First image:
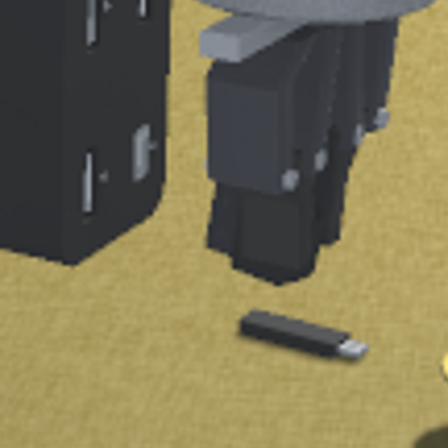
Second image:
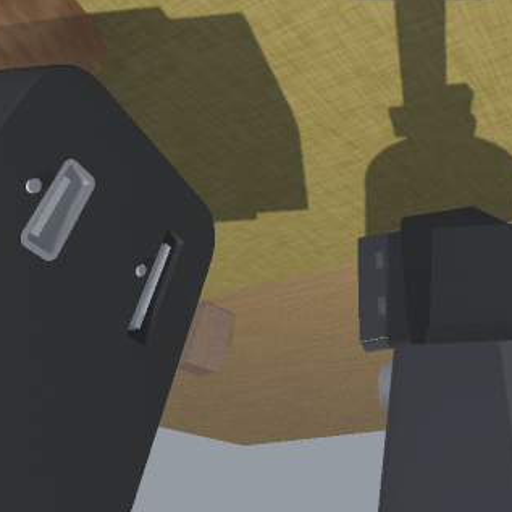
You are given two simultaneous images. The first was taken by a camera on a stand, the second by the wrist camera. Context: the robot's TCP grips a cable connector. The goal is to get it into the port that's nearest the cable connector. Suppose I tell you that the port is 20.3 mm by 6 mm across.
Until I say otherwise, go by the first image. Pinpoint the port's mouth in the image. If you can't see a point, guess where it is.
(91, 183)

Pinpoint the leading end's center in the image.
(215, 208)

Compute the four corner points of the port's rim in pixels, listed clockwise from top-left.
(86, 150), (98, 143), (96, 216), (85, 223)

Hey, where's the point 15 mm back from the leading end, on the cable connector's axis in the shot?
(266, 228)

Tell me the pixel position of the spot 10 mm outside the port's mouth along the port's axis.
(124, 191)

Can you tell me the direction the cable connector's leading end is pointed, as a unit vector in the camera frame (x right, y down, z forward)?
[-0.80, -0.39, 0.45]

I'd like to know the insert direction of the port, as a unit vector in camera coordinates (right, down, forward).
[-0.83, -0.26, 0.49]

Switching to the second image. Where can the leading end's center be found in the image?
(361, 292)

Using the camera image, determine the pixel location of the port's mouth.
(157, 284)

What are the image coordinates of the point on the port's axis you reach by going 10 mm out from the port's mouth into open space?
(209, 281)

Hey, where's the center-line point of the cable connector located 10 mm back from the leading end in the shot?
(415, 283)

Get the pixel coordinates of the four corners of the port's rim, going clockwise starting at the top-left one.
(168, 227), (183, 242), (145, 346), (125, 334)

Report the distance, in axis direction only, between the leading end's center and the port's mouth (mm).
38.0

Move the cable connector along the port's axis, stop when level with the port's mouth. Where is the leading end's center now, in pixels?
(162, 302)

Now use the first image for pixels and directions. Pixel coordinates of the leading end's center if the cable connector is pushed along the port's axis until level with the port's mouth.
(85, 179)

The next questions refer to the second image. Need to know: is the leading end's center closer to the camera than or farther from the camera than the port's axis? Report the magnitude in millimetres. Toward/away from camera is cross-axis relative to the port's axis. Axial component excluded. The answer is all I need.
2.1 mm farther

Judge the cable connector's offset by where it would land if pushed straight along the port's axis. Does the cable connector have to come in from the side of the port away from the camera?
Yes

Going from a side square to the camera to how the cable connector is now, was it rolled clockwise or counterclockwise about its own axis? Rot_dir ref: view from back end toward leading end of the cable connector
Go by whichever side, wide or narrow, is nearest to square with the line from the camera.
Clockwise

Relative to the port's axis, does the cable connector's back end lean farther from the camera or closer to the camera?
Farther

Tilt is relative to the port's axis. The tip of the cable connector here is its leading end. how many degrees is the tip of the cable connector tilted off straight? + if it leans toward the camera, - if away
+5°

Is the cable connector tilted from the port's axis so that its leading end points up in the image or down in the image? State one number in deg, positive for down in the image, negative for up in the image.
6

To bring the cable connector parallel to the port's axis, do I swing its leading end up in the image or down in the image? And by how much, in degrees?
6° up

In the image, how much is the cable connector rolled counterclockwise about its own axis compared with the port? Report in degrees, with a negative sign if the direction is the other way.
-1

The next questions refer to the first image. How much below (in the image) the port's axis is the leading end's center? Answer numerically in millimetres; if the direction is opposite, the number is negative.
-0.6
